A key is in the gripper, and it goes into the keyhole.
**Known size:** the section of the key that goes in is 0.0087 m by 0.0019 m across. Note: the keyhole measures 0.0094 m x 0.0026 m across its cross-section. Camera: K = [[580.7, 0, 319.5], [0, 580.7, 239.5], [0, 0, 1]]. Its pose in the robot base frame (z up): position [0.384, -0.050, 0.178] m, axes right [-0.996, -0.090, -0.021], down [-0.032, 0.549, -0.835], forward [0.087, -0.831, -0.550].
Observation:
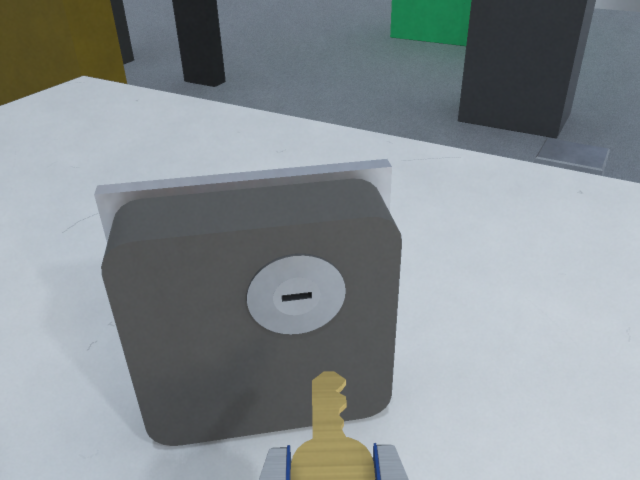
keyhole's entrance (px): [296, 296]
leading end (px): [328, 373]
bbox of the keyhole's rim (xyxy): [281, 291, 311, 301]
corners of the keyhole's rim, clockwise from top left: [281, 295], [311, 291], [311, 298], [281, 301]
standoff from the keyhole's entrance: 33.3 mm
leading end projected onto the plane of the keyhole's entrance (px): [310, 295]
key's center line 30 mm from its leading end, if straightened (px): [352, 474]
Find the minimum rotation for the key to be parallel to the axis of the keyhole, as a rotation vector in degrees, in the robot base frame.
[0, 0, 8]
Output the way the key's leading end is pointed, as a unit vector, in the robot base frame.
[0.10, -0.99, 0.00]
